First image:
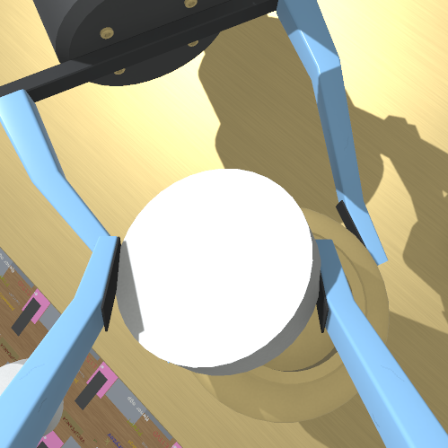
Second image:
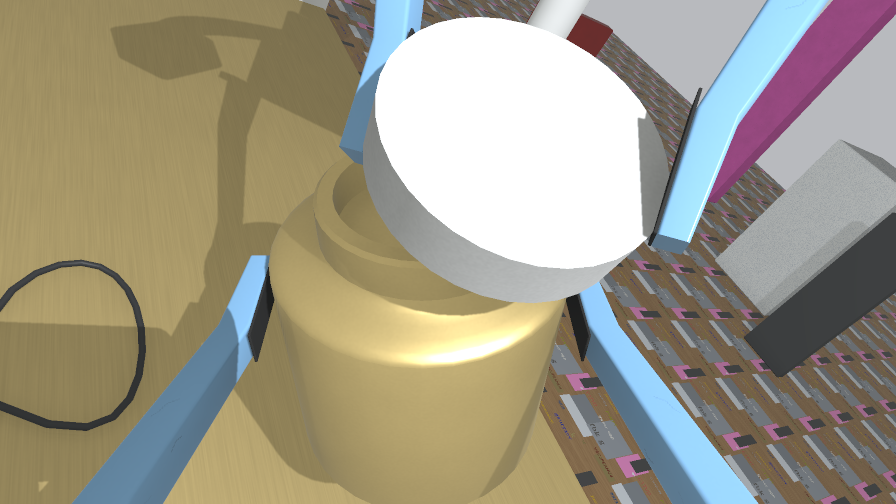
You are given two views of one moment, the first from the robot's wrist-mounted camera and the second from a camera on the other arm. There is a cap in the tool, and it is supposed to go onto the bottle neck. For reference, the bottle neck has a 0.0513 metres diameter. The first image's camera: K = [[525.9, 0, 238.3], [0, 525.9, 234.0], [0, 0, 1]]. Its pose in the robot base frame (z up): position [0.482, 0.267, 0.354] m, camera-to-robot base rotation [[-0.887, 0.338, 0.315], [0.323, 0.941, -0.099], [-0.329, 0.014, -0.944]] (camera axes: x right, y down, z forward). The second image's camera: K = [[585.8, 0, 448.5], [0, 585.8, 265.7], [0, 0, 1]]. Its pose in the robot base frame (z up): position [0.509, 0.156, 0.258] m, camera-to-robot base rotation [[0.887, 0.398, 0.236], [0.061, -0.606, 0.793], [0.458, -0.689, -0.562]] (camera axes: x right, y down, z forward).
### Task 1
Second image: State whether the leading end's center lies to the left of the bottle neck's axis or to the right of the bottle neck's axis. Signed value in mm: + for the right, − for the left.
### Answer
+17.4
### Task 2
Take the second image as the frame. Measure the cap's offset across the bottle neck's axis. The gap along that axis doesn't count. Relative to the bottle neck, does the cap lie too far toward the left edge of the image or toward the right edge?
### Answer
It lies too far toward the right edge.
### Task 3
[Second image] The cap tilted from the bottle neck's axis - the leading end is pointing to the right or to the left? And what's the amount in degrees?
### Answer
Left, 15.0°
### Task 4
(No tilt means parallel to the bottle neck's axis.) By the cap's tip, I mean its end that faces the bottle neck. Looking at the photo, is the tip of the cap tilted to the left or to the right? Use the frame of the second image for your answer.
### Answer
To the left.
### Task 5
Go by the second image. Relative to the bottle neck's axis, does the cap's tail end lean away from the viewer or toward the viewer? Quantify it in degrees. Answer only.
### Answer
Toward, 17.6°
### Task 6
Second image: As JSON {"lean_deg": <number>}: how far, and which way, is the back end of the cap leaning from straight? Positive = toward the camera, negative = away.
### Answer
{"lean_deg": 17.6}
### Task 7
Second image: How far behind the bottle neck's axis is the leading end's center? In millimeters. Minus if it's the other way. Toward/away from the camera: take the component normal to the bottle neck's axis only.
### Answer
-13.5
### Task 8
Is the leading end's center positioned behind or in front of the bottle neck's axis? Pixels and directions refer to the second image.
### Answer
In front
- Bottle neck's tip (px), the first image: (289, 304)
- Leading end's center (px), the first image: (225, 276)
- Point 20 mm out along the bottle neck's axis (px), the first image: (299, 298)
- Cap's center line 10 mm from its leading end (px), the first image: (213, 265)
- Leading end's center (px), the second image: (503, 174)
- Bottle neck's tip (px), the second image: (422, 191)
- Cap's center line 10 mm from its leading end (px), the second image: (522, 143)
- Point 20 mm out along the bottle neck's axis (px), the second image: (422, 114)
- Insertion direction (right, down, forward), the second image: [-0.04, 0.73, 0.68]
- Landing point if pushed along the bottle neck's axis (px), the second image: (496, 231)
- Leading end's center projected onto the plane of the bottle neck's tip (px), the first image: (224, 283)
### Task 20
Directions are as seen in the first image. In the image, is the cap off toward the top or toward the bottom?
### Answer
Top
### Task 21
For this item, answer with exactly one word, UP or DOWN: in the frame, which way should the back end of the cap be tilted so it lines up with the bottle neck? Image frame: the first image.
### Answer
DOWN
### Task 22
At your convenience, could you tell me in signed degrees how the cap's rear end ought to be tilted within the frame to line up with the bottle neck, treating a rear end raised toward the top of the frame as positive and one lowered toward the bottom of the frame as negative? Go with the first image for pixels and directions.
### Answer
-10.6°
